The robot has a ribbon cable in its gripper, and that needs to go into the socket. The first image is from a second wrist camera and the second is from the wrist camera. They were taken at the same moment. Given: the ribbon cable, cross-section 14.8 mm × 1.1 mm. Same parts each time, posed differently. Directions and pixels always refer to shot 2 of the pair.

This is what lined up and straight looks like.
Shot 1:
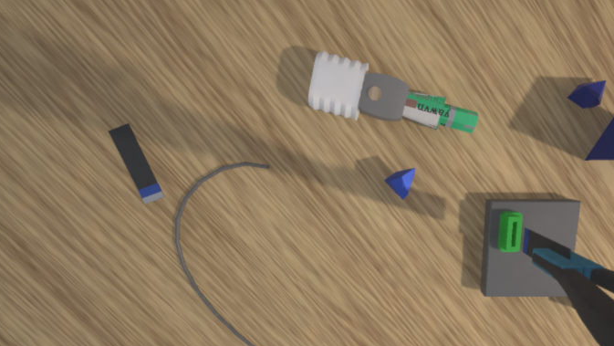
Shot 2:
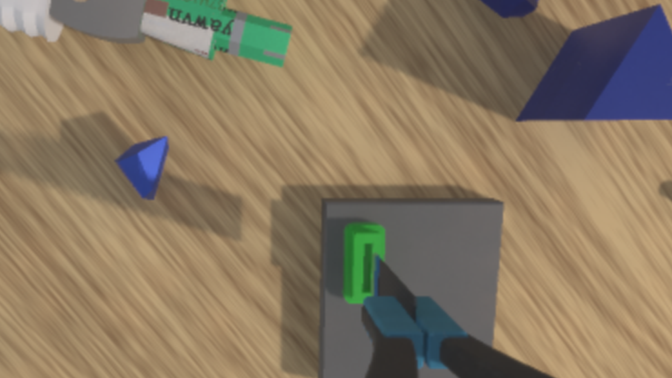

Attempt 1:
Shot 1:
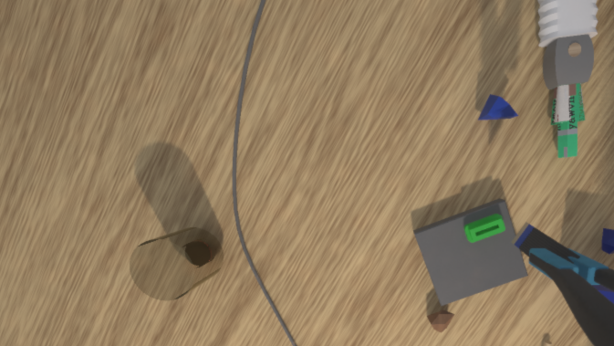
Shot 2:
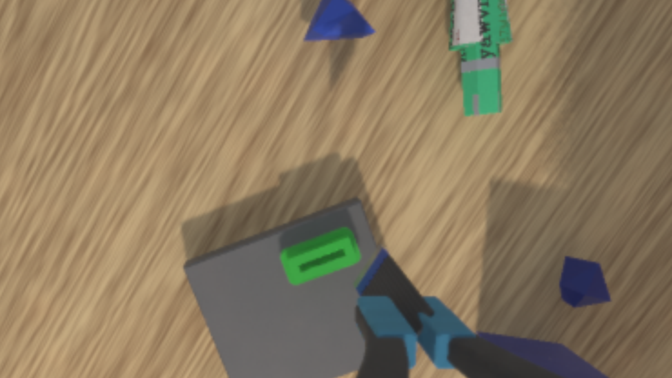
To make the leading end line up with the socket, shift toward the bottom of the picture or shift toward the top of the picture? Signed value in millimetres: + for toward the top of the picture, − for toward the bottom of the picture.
-4
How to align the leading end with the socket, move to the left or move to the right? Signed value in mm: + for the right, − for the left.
-11
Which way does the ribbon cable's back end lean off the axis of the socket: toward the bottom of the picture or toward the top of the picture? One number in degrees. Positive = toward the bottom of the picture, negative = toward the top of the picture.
7
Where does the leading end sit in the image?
(367, 264)
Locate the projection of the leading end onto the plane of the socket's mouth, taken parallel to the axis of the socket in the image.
(355, 249)
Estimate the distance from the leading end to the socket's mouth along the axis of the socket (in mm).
25

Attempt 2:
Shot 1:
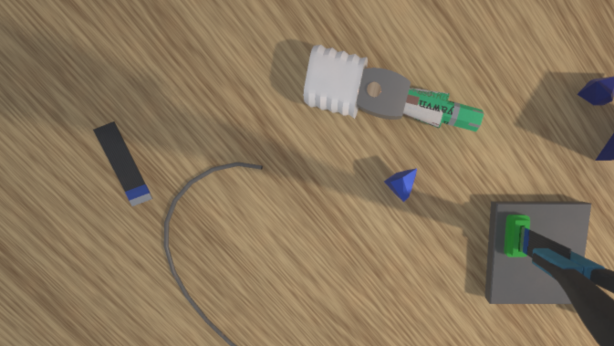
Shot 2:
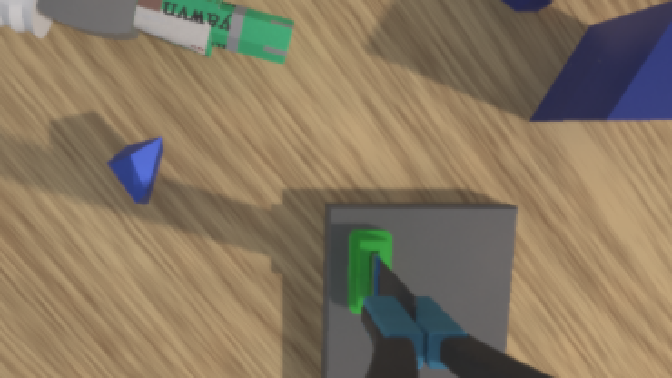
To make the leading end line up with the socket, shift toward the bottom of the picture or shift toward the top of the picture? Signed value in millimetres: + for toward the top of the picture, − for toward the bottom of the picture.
0
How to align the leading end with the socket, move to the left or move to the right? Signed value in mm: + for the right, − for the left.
0
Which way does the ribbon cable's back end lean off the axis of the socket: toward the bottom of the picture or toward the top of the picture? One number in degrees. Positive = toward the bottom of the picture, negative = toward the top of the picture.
0
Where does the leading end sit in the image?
(373, 277)
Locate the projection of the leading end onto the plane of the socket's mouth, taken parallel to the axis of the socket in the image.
(373, 276)
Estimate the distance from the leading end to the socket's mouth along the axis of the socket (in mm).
1

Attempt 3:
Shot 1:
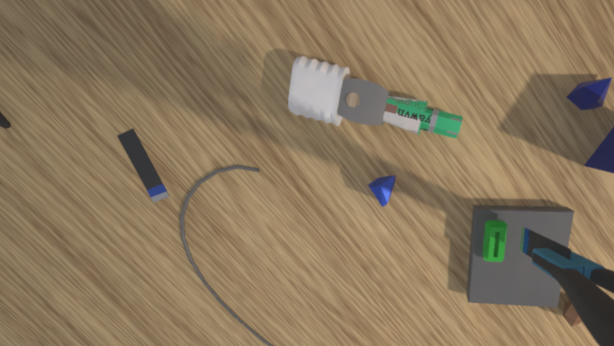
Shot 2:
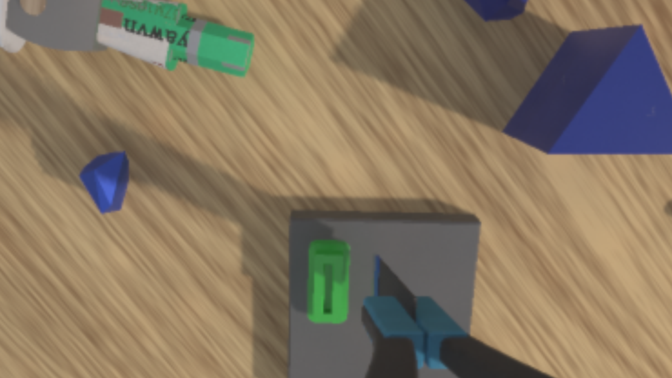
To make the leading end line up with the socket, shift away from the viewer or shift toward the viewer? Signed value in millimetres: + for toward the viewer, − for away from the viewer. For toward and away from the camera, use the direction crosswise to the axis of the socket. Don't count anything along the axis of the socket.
-4
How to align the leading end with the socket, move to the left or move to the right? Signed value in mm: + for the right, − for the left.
-14
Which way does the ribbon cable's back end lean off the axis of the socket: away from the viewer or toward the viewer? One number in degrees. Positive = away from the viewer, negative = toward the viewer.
-5
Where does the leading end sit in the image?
(373, 276)
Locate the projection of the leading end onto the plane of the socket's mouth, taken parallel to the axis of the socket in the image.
(373, 274)
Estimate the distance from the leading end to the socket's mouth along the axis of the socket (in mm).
2

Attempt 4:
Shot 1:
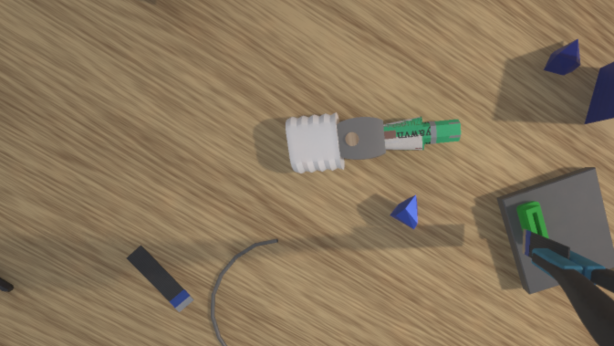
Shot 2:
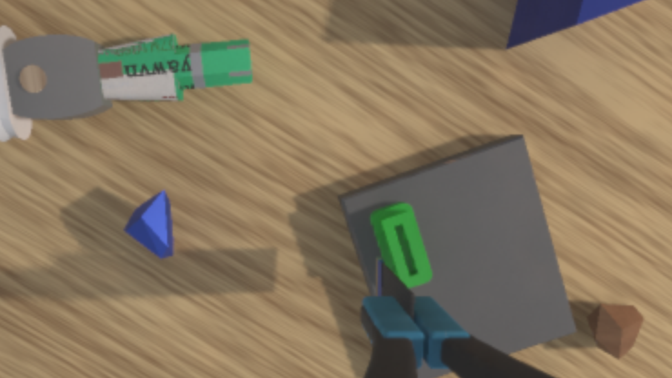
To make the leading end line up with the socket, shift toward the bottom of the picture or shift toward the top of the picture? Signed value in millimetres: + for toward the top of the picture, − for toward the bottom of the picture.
9
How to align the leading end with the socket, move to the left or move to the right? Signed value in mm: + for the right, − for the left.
9
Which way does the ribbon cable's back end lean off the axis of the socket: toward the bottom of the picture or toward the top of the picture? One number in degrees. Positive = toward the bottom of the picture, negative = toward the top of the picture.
-2
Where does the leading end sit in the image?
(377, 281)
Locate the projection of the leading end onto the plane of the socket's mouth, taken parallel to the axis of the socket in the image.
(376, 279)
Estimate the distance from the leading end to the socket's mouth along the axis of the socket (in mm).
2

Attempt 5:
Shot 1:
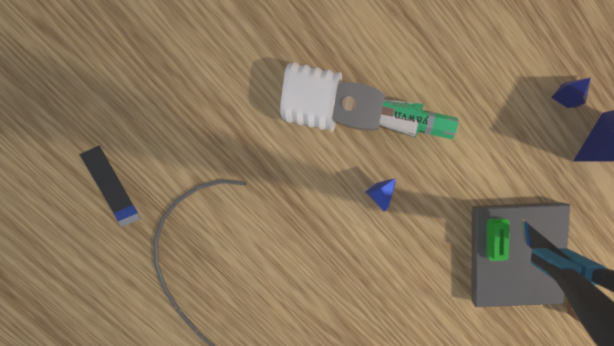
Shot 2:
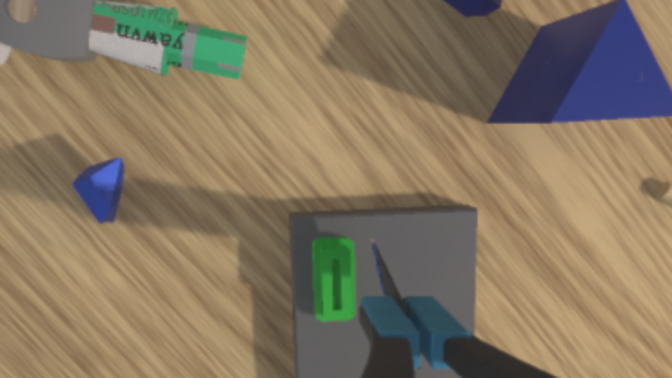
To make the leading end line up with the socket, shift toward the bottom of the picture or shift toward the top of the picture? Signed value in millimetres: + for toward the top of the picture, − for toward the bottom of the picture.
-8
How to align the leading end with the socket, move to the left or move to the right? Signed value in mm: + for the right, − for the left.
-11
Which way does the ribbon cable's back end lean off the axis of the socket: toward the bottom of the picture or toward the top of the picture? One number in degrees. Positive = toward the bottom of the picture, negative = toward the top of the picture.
9
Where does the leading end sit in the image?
(376, 260)
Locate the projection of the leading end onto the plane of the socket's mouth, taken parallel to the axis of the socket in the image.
(374, 258)
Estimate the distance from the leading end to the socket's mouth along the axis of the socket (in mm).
3
